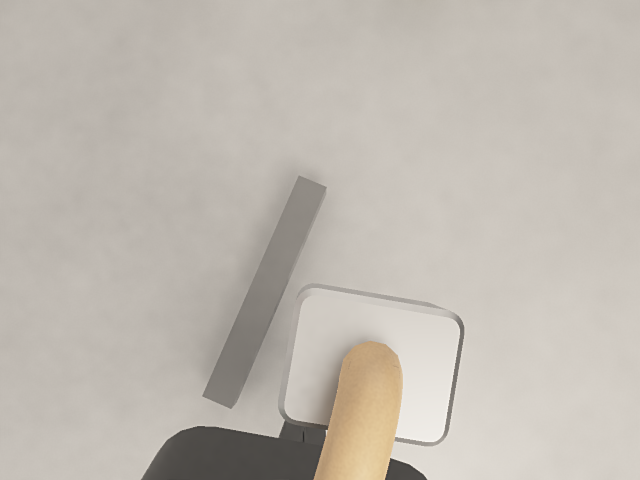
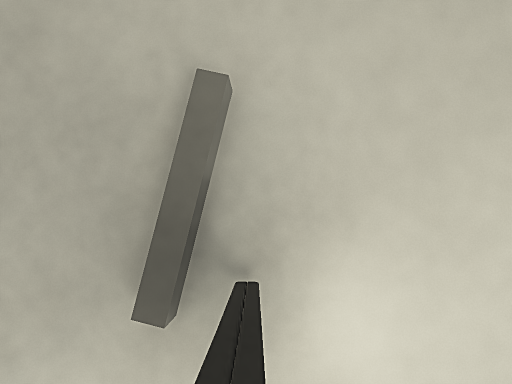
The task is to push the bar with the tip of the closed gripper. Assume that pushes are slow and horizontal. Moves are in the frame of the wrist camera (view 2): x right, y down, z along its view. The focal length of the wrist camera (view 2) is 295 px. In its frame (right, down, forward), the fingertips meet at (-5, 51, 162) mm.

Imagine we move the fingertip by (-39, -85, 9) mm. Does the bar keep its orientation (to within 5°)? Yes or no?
No
